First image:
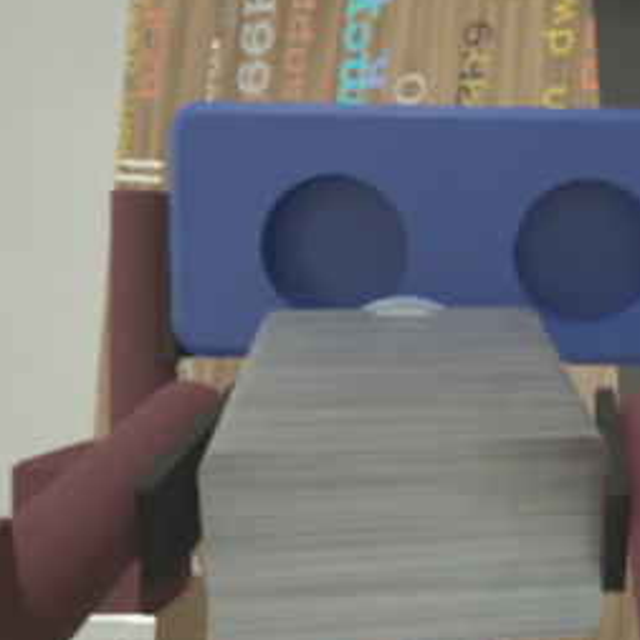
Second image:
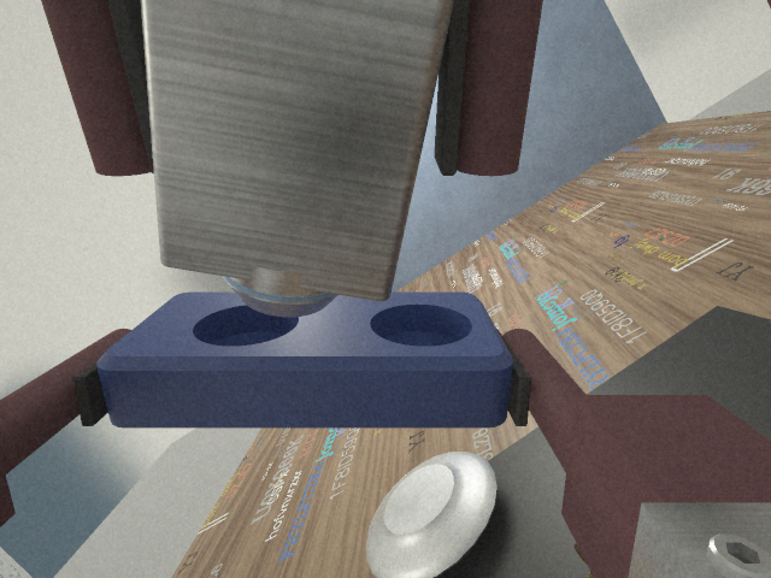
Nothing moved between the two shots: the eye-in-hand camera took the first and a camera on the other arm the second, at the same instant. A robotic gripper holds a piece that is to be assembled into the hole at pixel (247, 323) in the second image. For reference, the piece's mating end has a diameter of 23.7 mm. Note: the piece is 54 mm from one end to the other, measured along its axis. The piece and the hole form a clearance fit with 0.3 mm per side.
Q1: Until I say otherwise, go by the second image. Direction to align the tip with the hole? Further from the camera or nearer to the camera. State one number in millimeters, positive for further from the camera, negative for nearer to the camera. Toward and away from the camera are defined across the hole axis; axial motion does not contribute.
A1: 20
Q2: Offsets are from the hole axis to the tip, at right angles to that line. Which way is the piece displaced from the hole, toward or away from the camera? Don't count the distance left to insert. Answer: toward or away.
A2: toward
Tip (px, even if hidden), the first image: (403, 365)
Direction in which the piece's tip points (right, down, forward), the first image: [-0.17, -0.27, 0.95]
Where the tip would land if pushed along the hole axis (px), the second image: (290, 356)
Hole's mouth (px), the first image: (334, 248)
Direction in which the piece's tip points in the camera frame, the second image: [-0.18, 0.85, 0.49]
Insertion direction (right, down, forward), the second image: [0.00, 0.94, 0.34]
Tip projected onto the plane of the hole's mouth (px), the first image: (417, 351)
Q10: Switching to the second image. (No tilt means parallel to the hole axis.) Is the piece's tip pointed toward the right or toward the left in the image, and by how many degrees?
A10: Toward the left, 7°
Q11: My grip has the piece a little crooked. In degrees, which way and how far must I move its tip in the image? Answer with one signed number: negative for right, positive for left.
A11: -7°
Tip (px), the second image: (285, 291)
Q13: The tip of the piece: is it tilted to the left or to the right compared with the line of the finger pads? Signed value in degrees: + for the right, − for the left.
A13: -10
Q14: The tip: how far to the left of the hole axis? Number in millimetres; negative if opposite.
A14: -9
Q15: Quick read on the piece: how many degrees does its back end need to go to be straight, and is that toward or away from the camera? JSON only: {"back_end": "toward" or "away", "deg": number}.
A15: {"back_end": "away", "deg": 13}
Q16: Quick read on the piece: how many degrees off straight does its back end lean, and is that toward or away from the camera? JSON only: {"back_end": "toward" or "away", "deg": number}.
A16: {"back_end": "toward", "deg": 13}
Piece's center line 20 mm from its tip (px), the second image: (293, 192)
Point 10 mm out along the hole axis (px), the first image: (319, 251)
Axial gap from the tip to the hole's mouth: 14 mm
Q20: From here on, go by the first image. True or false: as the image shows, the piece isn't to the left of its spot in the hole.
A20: True
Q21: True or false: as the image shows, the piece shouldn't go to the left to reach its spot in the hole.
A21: False
